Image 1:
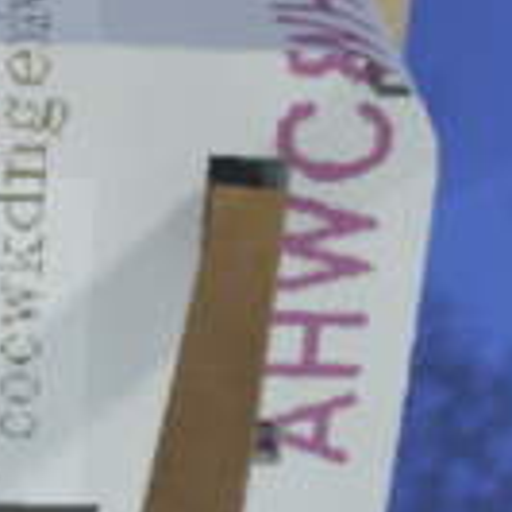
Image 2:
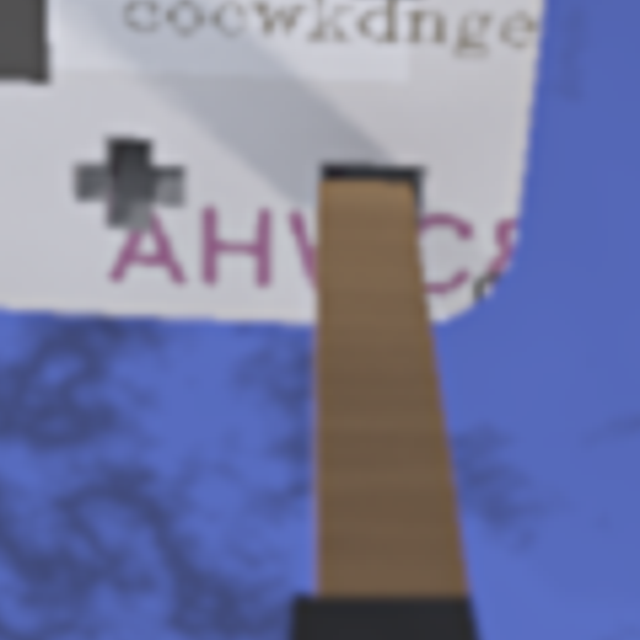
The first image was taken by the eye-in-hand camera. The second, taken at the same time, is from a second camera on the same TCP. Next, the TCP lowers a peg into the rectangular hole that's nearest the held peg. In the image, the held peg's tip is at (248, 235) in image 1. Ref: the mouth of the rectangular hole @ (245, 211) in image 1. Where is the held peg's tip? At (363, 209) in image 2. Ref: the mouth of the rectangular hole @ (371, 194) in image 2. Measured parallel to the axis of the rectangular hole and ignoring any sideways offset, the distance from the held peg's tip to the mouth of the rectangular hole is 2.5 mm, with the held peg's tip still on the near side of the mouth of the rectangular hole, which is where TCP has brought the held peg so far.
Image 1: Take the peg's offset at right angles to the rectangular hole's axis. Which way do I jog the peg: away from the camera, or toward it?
toward
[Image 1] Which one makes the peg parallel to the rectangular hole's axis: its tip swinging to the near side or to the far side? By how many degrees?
3° to the near side
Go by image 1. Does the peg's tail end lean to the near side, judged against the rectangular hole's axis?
yes
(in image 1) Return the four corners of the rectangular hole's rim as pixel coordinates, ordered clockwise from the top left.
(207, 155), (292, 157), (280, 266), (199, 264)
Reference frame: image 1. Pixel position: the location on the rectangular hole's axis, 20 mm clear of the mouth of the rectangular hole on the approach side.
(271, 335)
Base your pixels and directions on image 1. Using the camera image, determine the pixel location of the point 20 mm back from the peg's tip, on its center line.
(224, 361)
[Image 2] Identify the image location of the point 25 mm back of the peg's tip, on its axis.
(371, 324)
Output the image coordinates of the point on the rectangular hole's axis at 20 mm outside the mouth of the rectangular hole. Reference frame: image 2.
(376, 317)
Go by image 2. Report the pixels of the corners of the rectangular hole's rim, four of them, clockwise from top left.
(320, 162), (427, 165), (422, 226), (317, 222)
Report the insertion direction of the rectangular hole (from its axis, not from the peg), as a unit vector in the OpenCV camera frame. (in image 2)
[-0.01, -0.44, 0.90]
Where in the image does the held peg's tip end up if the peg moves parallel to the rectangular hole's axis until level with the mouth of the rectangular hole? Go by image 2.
(362, 194)
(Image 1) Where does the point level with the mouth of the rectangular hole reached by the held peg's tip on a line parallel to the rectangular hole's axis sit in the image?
(244, 221)
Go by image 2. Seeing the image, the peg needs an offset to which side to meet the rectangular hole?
The right
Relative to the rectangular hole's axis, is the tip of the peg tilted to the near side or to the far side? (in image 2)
far side
